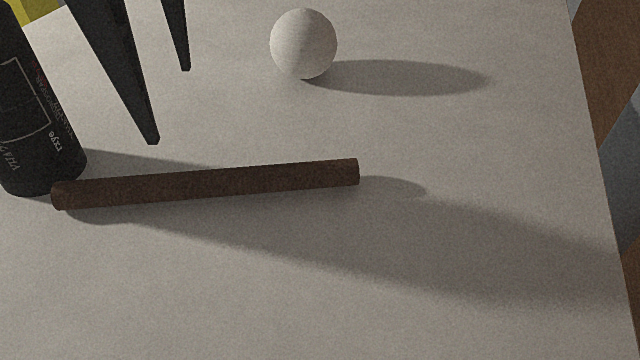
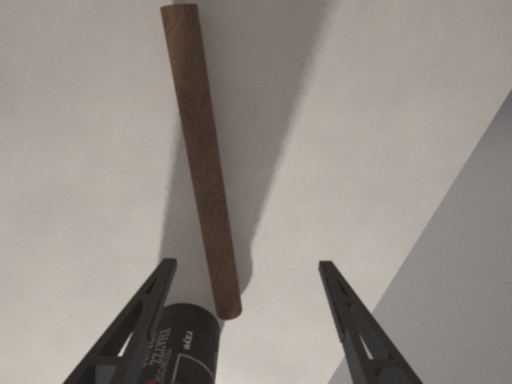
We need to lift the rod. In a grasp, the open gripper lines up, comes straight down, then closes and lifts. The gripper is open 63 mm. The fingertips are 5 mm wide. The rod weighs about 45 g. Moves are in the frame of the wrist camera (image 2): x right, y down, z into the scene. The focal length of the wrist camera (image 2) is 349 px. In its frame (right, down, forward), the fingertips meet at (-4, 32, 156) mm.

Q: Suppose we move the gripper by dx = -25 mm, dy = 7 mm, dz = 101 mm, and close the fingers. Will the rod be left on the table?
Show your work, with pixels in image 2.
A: Open fingertips: (174, 244) and (260, 246)
Their height above the table: 10 mm
Way in: clear.
The fingers overlap it by 11 mm from their tips.
Width at the pads: 21 mm
Once gripped, the pads press on it about 5° from head-on.
Weight: about 45 g
Center of mass: (208, 185), 48 mm horizontally from the middle of where it's gripped
The pads can hold that.
Answer: No.

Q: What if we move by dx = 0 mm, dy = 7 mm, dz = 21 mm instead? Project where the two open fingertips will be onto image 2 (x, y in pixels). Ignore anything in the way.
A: (186, 267) and (310, 269)

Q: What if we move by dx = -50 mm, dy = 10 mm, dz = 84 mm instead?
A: (132, 252) and (224, 253)
